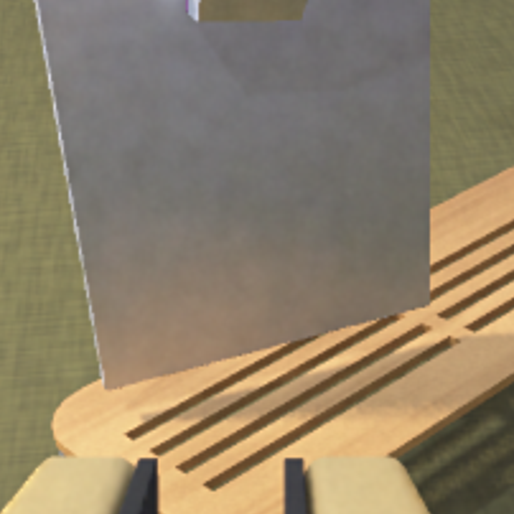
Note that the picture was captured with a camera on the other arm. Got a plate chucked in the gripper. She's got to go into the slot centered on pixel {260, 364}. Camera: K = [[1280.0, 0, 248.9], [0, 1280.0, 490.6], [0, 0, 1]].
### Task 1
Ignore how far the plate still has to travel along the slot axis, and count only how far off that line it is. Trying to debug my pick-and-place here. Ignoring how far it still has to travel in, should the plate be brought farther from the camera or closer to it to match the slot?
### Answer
Farther
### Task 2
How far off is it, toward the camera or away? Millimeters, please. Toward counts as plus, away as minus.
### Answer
+5 mm
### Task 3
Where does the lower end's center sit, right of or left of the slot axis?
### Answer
right
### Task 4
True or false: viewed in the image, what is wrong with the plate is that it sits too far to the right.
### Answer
True
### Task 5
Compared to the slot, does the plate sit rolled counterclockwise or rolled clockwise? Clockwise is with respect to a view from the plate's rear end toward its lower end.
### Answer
clockwise
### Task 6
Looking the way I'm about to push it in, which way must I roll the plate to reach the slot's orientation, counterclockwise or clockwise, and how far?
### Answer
Counterclockwise, 23°.
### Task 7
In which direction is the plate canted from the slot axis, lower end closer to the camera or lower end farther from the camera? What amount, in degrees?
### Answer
1° closer
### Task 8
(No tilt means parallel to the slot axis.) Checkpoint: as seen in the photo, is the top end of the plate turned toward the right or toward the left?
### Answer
left
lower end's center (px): (270, 345)
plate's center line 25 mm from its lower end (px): (259, 207)
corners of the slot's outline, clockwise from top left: (123, 434), (369, 299), (380, 303), (133, 441)
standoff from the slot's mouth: 7 mm
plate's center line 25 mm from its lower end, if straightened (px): (264, 209)
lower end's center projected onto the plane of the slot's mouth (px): (272, 378)
